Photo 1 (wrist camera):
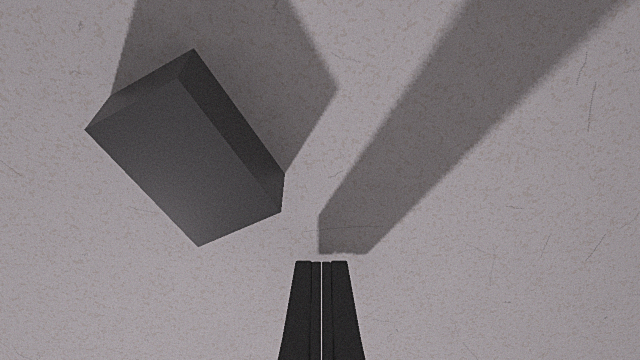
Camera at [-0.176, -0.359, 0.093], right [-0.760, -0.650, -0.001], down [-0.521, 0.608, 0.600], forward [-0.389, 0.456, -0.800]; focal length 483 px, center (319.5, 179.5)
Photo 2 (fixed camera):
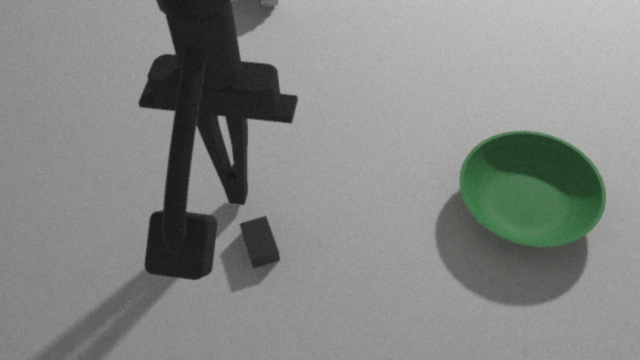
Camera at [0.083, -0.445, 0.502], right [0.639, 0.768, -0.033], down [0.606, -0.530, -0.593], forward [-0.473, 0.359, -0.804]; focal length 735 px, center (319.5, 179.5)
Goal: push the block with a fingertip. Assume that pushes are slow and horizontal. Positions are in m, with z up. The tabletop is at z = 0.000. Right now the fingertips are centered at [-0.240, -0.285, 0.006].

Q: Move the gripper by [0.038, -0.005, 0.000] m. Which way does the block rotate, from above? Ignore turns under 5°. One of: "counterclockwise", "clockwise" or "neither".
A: clockwise
